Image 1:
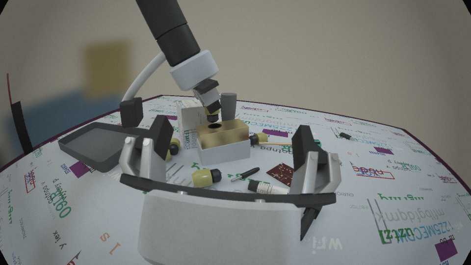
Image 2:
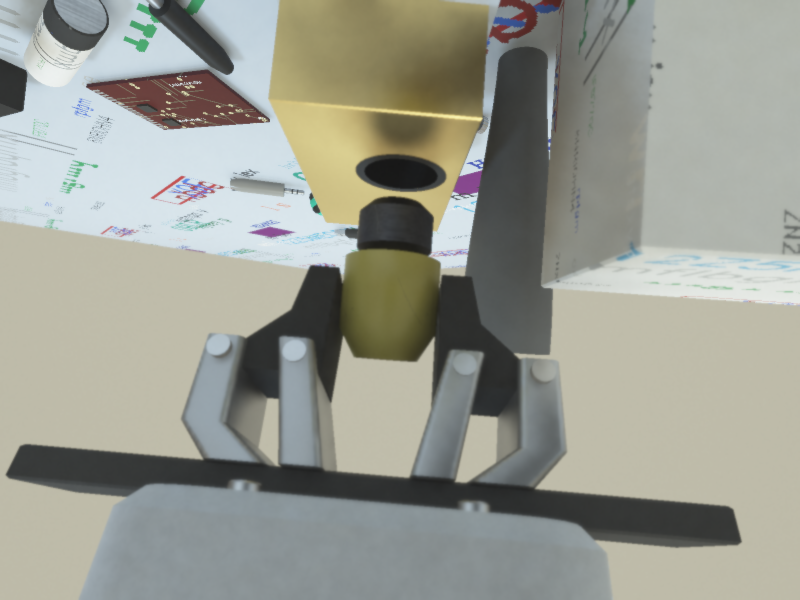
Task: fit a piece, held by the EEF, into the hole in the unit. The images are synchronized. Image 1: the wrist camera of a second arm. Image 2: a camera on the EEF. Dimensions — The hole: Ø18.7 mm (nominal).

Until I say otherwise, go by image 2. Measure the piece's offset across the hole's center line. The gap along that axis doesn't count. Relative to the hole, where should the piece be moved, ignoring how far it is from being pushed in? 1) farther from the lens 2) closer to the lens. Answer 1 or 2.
1
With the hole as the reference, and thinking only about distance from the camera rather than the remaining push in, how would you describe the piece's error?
Closer to the camera than the target
